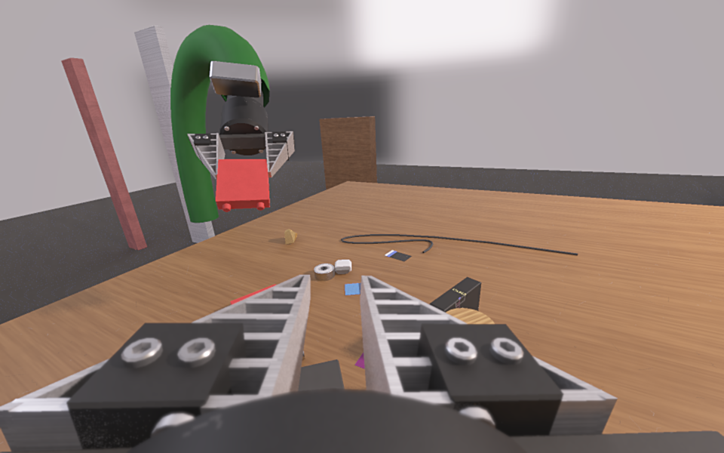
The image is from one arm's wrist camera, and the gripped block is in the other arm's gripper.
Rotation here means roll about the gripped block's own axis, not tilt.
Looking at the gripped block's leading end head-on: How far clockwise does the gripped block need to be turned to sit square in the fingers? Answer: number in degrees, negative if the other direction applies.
-4

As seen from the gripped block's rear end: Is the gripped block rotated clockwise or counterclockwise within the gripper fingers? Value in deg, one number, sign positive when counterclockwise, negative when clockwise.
4

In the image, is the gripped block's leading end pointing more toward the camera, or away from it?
Toward

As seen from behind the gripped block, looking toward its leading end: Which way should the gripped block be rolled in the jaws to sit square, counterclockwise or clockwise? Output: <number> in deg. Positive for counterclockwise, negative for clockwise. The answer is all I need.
-4
